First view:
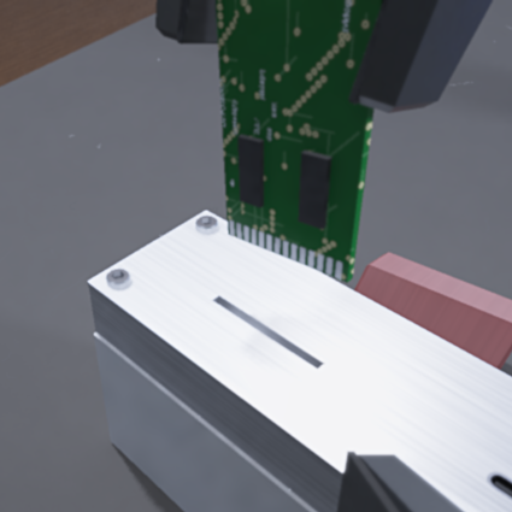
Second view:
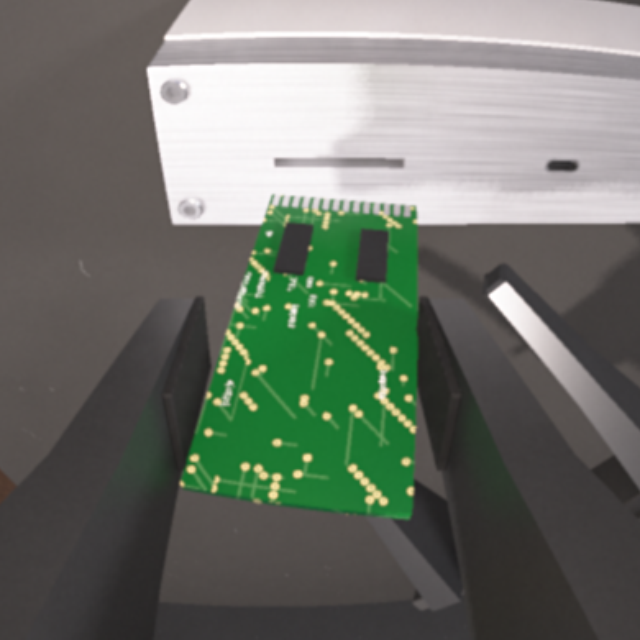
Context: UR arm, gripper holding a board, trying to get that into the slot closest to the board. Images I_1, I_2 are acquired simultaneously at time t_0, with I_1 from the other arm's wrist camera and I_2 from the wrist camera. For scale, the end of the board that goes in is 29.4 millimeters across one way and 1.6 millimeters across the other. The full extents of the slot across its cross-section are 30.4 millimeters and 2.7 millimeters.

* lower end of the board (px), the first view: (285, 255)
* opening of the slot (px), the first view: (265, 329)
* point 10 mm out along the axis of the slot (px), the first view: (270, 296)
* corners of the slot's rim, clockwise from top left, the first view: (211, 300), (219, 294), (325, 363), (317, 370)
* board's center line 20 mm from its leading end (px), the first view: (287, 159)
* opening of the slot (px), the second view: (339, 162)
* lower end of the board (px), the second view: (343, 202)
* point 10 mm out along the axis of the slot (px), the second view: (341, 187)
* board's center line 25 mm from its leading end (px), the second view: (329, 290)
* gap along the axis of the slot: 19.3 mm
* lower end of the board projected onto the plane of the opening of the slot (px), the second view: (339, 152)
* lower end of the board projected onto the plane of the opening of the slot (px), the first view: (272, 324)

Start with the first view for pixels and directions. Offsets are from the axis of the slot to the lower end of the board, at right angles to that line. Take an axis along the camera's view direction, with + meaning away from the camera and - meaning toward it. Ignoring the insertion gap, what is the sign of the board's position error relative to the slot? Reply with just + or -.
+

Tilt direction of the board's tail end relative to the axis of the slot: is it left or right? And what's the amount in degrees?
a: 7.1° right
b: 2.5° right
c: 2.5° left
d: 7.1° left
d

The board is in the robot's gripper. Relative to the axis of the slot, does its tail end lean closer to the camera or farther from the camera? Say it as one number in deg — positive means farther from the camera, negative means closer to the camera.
3.6

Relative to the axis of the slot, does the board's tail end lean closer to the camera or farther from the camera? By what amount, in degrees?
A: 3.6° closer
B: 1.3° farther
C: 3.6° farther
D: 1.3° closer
C

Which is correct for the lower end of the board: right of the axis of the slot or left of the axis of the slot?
right

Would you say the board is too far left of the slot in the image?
No
